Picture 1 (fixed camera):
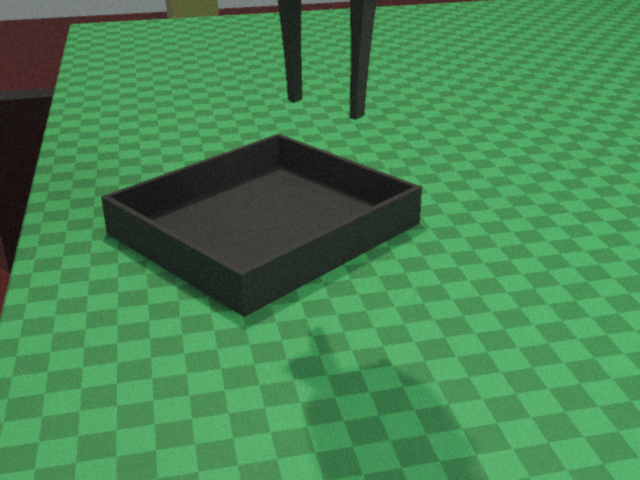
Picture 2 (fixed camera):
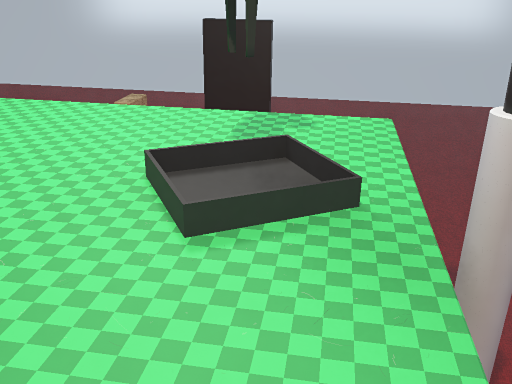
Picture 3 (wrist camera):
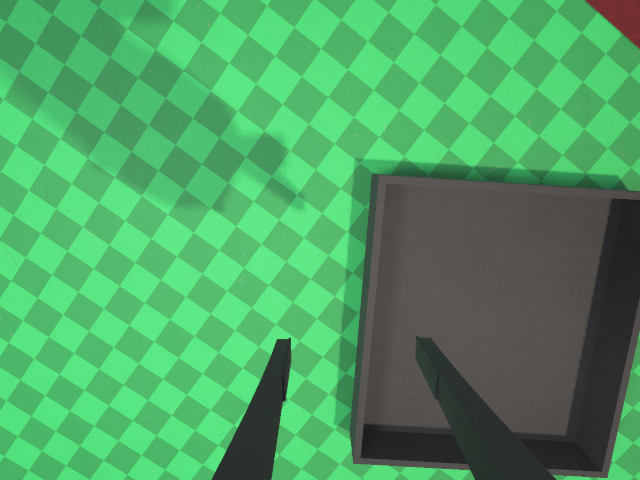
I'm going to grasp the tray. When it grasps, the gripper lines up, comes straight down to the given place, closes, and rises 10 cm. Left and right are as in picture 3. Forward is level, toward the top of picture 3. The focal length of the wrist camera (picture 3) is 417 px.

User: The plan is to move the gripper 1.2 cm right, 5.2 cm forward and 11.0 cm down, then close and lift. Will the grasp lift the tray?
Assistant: No

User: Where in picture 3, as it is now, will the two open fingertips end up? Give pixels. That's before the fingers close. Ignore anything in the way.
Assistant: (324, 174) and (396, 173)
